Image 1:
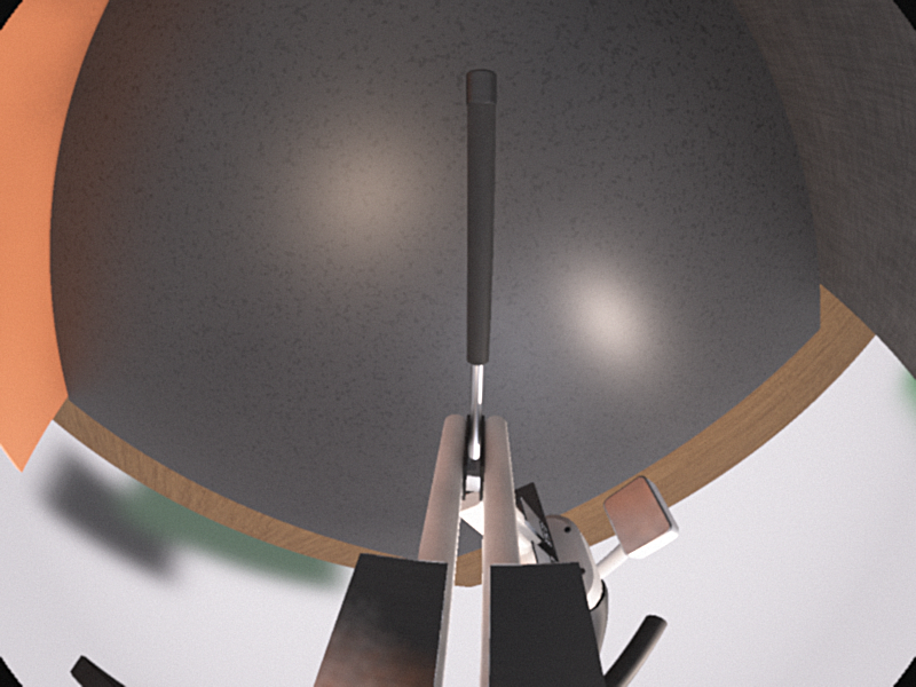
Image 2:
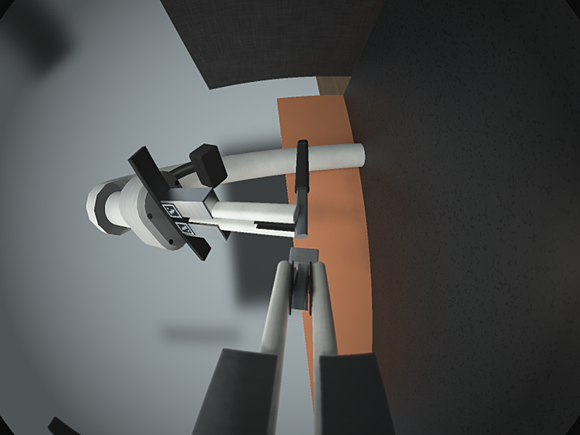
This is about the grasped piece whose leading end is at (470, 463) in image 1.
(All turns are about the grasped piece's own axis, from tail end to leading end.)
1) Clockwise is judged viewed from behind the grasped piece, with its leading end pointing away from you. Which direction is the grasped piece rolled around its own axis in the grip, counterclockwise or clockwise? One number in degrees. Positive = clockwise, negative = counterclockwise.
-5
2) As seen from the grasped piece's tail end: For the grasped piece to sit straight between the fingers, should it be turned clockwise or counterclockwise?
Clockwise
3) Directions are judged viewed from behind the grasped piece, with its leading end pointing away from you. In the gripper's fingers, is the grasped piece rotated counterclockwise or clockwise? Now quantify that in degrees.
5 degrees counterclockwise
